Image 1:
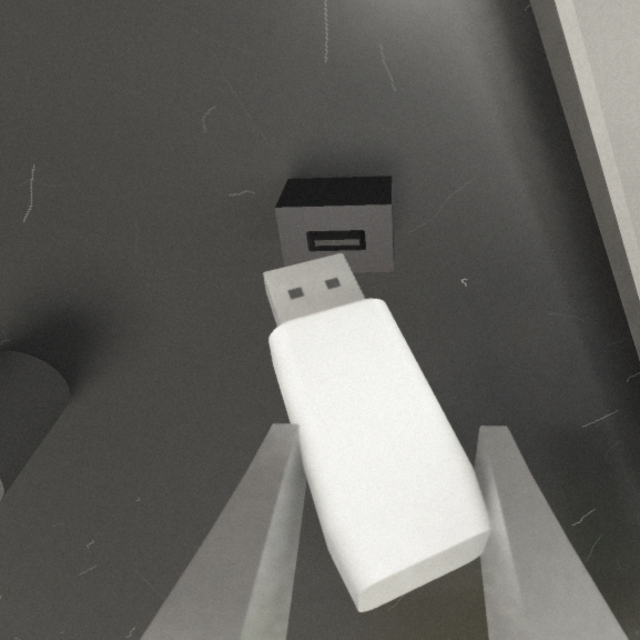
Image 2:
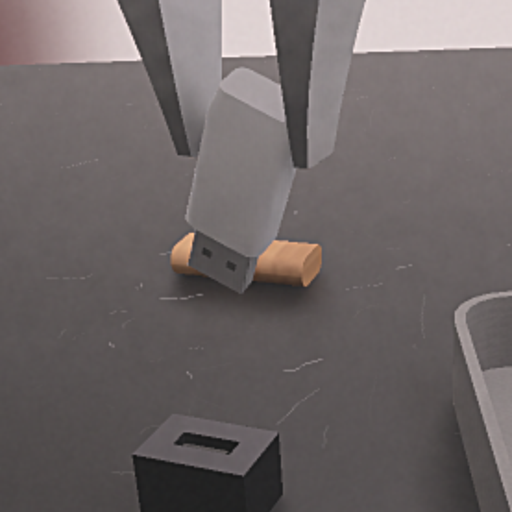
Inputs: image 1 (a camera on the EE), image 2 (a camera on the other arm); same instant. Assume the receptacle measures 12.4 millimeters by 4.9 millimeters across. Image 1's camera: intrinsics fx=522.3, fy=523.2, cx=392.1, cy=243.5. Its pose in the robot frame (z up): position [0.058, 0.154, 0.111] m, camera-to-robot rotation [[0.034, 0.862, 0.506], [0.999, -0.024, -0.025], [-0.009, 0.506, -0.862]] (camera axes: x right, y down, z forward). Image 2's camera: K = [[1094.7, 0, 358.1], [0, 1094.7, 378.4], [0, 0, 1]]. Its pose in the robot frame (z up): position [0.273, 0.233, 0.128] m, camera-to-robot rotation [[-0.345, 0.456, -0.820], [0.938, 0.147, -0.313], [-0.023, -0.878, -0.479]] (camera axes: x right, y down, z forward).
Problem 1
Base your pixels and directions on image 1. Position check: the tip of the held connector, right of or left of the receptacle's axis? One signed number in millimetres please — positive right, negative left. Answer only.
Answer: -4.2
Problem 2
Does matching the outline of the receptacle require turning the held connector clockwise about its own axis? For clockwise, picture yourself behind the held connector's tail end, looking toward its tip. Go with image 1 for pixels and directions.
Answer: no
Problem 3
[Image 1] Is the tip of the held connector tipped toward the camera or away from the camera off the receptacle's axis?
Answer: toward
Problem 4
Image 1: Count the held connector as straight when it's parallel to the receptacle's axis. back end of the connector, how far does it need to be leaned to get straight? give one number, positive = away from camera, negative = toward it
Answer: -6°
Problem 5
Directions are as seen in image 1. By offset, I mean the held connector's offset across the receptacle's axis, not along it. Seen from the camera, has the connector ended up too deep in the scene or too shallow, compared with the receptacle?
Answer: Too shallow
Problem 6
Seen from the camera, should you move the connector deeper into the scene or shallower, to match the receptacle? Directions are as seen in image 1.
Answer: Deeper
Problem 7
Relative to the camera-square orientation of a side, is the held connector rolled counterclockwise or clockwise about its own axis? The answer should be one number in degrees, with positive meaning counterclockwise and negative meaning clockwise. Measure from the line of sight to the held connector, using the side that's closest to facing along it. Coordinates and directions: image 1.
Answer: -12
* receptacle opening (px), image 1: (336, 240)
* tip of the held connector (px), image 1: (304, 272)
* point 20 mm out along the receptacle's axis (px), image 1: (325, 296)
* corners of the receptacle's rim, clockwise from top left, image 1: (305, 231), (364, 229), (366, 250), (308, 251)
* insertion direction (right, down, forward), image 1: [0.01, -0.51, 0.86]
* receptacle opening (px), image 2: (206, 443)
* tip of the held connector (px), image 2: (219, 273)
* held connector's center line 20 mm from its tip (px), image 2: (239, 196)
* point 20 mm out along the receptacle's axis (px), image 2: (197, 352)
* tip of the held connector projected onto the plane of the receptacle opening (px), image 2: (232, 412)
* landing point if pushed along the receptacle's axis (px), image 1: (328, 186)
